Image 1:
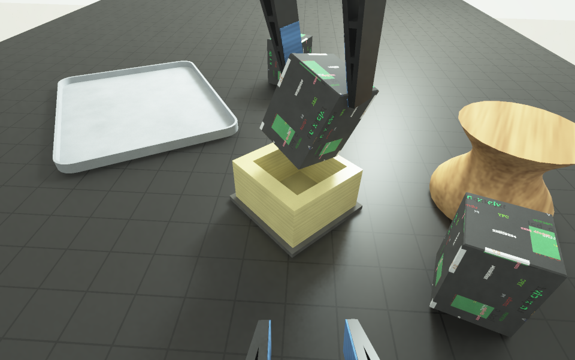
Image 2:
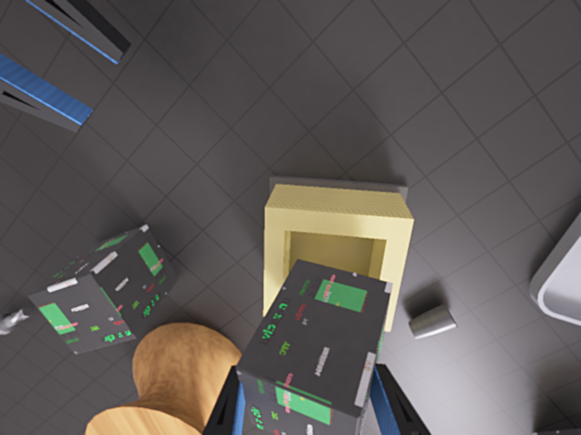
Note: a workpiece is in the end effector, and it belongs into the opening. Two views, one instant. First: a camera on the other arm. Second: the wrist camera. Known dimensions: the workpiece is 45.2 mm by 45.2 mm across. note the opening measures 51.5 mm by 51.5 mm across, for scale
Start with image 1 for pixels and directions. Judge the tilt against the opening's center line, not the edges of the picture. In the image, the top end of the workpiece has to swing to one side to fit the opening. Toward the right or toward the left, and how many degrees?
Toward the left, 21°
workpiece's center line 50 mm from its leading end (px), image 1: x=328, y=86
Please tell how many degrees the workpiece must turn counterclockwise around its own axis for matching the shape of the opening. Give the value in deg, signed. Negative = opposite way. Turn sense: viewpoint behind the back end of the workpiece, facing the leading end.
-2
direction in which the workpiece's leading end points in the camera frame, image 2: [0.40, -0.57, 0.72]
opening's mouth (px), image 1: x=299, y=163
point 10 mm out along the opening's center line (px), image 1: x=300, y=153
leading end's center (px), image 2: x=341, y=301
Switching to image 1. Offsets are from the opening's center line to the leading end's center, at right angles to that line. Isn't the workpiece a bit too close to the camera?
No
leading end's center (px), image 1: x=299, y=143
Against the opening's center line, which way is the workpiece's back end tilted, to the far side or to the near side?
near side
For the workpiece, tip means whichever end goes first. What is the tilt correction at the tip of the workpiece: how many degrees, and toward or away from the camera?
2° toward the camera
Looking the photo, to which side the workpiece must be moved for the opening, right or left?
Right
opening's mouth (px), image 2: x=330, y=277
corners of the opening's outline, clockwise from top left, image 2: x=284, y=230, x=387, y=239, x=372, y=320, x=281, y=310
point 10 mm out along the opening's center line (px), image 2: x=330, y=288
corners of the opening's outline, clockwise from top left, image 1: x=252, y=161, x=301, y=138, x=347, y=166, x=297, y=195
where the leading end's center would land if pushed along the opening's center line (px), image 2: x=341, y=285
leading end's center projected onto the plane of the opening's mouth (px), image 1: x=298, y=158
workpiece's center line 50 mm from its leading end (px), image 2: x=306, y=394
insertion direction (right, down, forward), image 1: [-0.02, 0.78, 0.63]
